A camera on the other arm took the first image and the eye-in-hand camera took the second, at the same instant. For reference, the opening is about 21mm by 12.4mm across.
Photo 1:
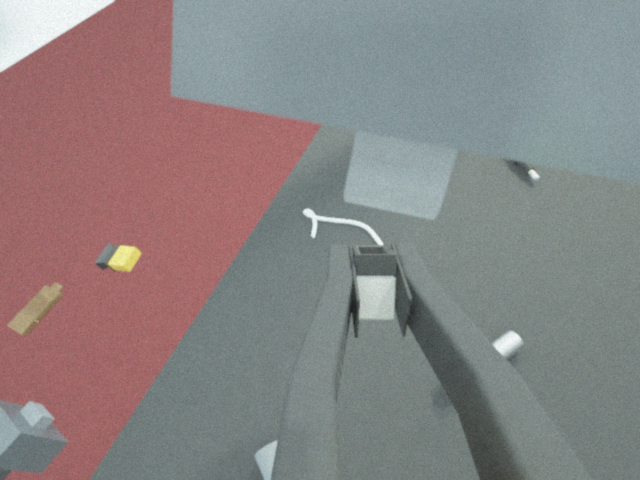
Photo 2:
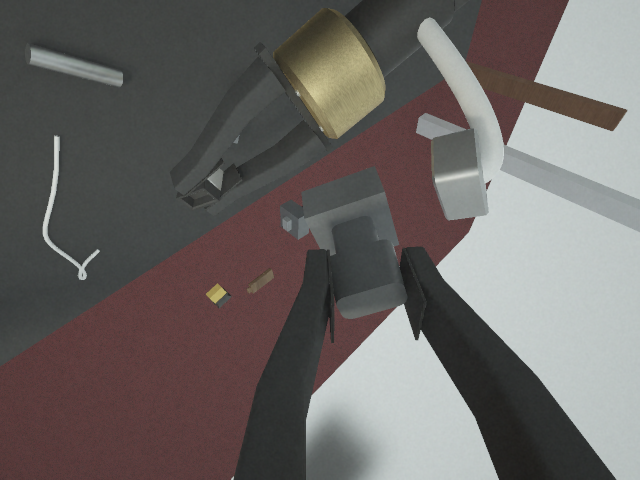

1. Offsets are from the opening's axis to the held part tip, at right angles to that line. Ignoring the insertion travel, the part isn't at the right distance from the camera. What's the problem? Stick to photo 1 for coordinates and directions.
It's too close to the camera.

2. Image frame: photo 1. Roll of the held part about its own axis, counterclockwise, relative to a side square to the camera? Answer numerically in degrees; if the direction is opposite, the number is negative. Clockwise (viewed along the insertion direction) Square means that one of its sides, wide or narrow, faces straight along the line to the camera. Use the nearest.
4

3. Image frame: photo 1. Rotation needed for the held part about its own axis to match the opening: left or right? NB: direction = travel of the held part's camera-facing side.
right

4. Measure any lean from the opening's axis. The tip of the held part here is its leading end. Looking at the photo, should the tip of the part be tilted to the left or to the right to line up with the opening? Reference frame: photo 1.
To the right.

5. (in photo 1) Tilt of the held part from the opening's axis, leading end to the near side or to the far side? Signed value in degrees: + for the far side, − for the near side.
8

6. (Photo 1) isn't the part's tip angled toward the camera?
no

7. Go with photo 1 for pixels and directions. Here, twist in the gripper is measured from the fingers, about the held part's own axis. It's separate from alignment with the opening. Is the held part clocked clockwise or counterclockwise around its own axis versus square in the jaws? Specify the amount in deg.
counterclockwise, 19 degrees
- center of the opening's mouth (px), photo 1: [372, 249]
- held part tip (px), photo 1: [386, 195]
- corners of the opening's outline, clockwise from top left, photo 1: [357, 245], [382, 245], [389, 253], [361, 253]
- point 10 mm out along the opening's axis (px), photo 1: [373, 228]
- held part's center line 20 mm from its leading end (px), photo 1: [424, 40]
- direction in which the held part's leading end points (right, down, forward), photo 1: [-0.17, 0.93, 0.34]
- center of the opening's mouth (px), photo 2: [197, 200]
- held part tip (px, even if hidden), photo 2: [345, 197]
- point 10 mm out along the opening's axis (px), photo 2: [195, 211]
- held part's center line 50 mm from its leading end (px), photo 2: [361, 257]
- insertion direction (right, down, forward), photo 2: [-0.03, -0.86, 0.51]
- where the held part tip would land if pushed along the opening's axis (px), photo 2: [342, 161]
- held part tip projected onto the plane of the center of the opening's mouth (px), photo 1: [382, 381]

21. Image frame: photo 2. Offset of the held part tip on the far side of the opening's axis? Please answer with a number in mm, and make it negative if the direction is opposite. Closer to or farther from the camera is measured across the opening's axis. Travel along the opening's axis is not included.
-54

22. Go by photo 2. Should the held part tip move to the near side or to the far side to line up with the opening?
far side
